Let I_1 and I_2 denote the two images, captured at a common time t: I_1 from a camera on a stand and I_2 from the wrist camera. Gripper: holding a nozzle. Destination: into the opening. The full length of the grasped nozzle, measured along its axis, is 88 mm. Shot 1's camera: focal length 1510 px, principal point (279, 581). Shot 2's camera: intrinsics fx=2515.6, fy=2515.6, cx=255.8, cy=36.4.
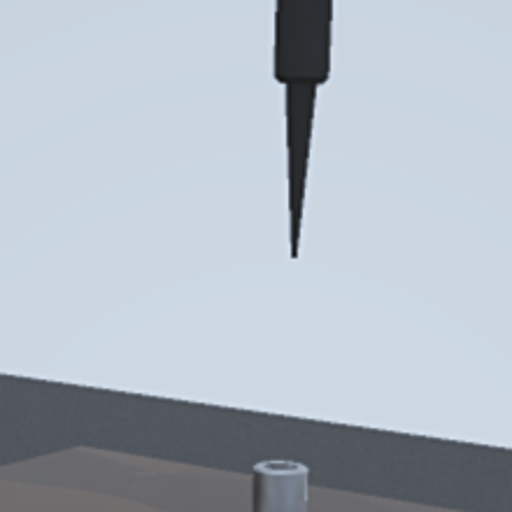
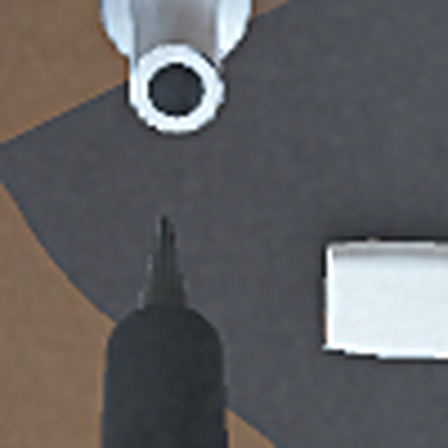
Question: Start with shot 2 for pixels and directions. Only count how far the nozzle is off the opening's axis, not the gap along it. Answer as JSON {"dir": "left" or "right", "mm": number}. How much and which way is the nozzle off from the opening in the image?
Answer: {"dir": "left", "mm": 1.1}

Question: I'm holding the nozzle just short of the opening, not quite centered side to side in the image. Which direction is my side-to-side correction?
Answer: Rightward.

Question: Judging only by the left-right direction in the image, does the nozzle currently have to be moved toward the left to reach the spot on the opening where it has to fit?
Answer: No
